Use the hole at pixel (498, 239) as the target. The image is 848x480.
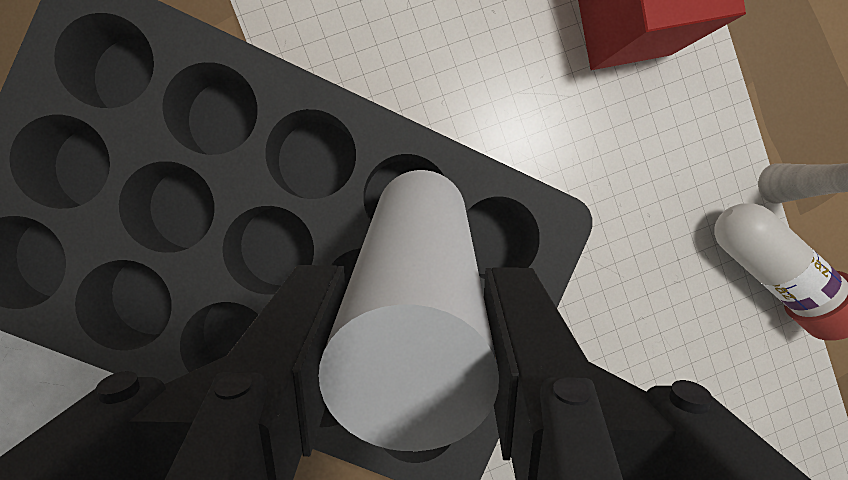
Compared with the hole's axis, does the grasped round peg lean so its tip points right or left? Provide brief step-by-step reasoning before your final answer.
Tip at (421, 213)
50 mm back along its center line: (416, 277)
If it were straight, that would be at (440, 211)
The difference has a component of 22.4 px left
At about 4.05 px/mm, that's 22.4 / 4.05 = 5.5 mm
Its back end leans asin(5.5 / 50) = 6° that way, so its tip points right
=> Right
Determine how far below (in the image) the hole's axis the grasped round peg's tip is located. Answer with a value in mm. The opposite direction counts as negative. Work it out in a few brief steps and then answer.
Tip at (421, 213), hole at (498, 239)
Gap along the axis ≈ 6.5 mm
Pushed straight in, it lands at (419, 213)
Its miss has a component of 25.9 px up in the image
Scale that way ≈ 2.73 px/mm
Offset = 25.9 / 2.73 = 9.5 mm
=> -9.5
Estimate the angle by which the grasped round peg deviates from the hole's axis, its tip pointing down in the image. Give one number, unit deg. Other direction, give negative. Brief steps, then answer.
Tip at (421, 213)
50 mm back along its center line: (416, 277)
If it were straight, that would be at (440, 211)
The difference has a component of 66.7 px down in the image
At about 4.07 px/mm, that's 66.7 / 4.07 = 16.4 mm
Its back end leans asin(16.4 / 50) = 19° that way, so its tip points up in the image
=> -19
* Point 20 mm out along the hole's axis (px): (514, 242)
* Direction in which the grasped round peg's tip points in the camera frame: [0.02, -0.37, 0.93]
